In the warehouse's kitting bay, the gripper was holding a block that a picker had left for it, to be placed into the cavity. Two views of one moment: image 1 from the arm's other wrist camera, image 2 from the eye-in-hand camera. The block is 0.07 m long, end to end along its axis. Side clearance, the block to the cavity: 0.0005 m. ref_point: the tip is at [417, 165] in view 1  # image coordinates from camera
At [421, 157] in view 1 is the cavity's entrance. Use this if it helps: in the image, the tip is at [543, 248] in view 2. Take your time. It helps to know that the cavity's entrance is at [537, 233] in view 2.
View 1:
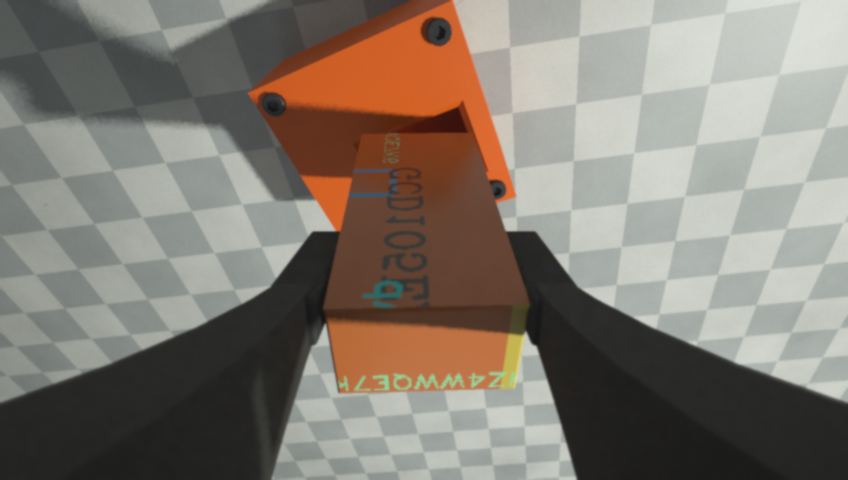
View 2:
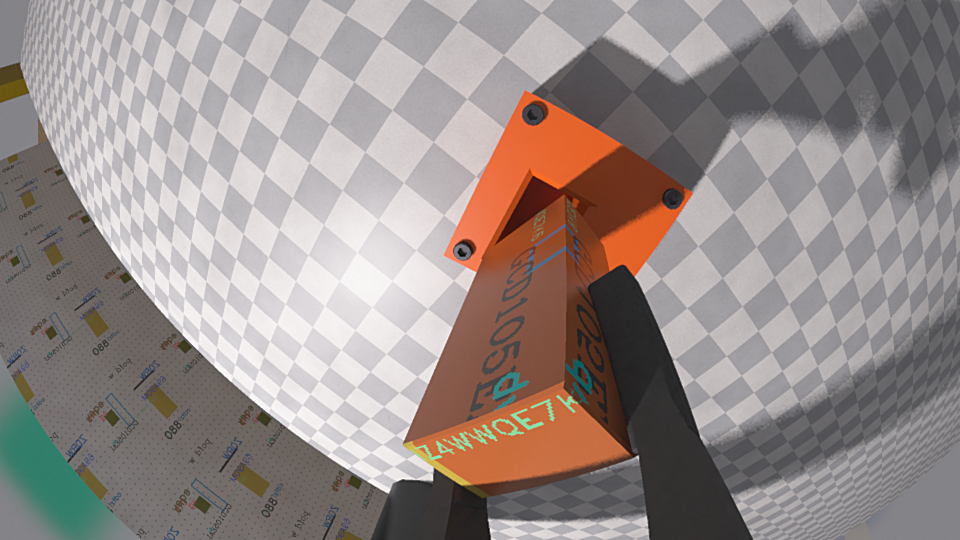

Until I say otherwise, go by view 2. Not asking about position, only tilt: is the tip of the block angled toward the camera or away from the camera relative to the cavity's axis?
toward

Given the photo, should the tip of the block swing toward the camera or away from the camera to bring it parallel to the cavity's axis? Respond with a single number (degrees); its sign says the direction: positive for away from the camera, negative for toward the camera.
+2.7
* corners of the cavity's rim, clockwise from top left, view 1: [361, 146], [458, 108], [480, 168], [389, 200]

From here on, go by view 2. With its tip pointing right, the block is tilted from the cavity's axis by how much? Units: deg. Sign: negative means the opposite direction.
+1.3
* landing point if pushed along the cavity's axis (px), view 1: [418, 150]
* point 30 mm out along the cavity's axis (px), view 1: [419, 209]

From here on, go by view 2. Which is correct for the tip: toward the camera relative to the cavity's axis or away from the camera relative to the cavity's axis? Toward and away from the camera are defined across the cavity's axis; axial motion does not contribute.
away

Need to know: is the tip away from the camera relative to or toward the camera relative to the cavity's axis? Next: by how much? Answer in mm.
away, 1.0 mm
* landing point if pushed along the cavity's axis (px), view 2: [544, 236]
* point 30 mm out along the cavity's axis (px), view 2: [533, 275]
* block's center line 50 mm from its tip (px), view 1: [423, 275]
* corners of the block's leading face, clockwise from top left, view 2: [487, 252], [563, 196], [601, 244], [525, 293]

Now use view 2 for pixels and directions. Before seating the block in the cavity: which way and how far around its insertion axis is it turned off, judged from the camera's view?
clockwise 22.3°

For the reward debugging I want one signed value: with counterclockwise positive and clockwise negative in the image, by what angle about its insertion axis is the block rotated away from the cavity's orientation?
-22.3°
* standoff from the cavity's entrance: 9.8 mm

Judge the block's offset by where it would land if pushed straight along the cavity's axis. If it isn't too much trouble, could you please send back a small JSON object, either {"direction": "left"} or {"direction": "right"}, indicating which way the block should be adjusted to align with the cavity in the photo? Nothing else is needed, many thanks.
{"direction": "left"}

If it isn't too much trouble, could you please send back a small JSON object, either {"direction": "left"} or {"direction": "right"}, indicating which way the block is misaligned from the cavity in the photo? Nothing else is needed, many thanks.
{"direction": "right"}
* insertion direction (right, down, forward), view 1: [0.01, -0.59, 0.81]

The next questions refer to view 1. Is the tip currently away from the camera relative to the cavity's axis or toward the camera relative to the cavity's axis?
toward
